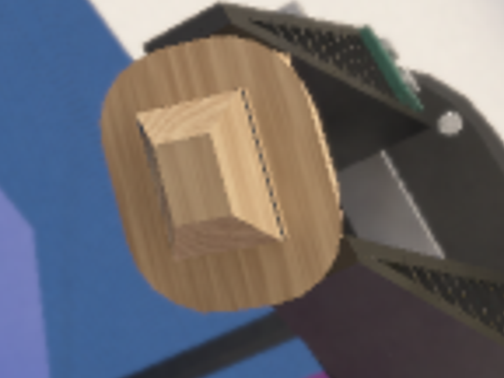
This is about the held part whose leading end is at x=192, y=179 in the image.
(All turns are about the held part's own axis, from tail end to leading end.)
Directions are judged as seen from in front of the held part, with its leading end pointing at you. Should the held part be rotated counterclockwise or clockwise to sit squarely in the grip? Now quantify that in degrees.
Counterclockwise, 14°

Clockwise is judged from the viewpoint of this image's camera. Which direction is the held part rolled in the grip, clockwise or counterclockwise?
Clockwise

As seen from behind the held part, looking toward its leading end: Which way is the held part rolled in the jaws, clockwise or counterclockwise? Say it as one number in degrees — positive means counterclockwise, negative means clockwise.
14

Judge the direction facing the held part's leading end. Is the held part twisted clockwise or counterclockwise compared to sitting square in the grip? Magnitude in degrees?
Clockwise, 14°
